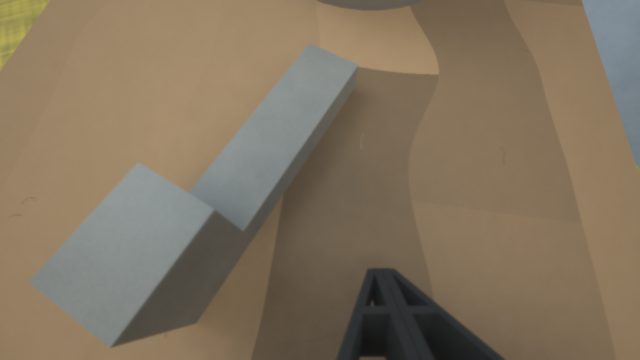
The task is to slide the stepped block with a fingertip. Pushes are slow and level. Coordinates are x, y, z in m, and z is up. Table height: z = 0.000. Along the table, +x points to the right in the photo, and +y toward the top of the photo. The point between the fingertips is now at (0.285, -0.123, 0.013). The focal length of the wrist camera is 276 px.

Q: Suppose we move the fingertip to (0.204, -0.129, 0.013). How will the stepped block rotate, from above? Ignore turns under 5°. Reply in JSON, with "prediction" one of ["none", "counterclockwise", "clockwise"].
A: {"prediction": "clockwise"}

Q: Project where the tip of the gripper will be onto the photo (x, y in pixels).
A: (133, 300)

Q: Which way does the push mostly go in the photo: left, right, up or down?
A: left

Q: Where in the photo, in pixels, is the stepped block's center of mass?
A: (232, 188)
